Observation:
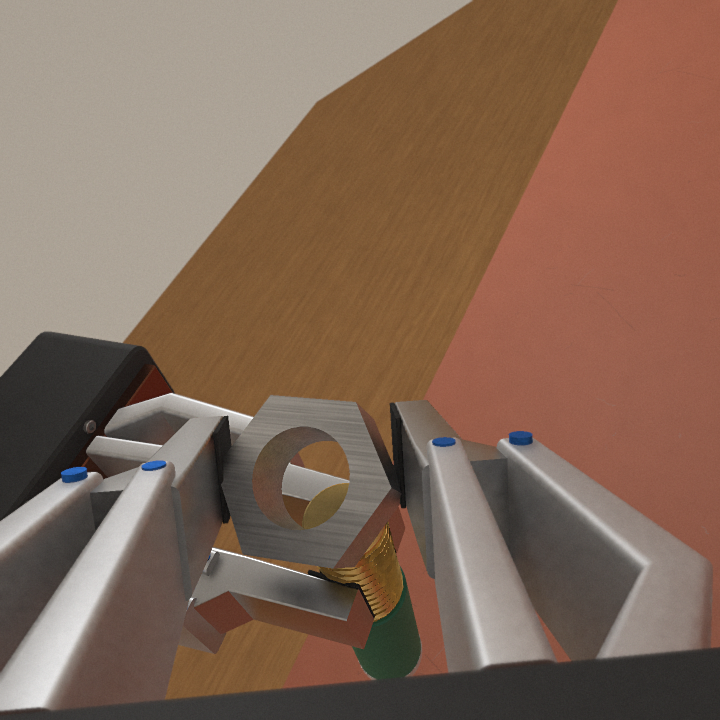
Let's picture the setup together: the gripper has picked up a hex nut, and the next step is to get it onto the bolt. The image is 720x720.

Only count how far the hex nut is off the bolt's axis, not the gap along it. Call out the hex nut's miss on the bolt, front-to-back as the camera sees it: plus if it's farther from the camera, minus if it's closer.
+6.4 mm
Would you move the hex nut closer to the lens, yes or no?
Yes
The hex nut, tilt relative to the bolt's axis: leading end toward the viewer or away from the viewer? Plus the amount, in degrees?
Away, 21°
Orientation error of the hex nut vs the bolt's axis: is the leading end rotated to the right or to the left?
Right
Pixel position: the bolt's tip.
[343, 518]
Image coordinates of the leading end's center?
[324, 486]
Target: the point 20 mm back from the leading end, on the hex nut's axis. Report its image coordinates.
[300, 477]
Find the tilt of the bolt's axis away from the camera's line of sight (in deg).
30°
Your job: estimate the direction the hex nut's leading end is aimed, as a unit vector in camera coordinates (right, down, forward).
[0.23, 0.29, 0.93]
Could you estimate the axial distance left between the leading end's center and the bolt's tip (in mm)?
8.4 mm
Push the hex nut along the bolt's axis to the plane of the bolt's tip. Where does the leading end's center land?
[330, 501]
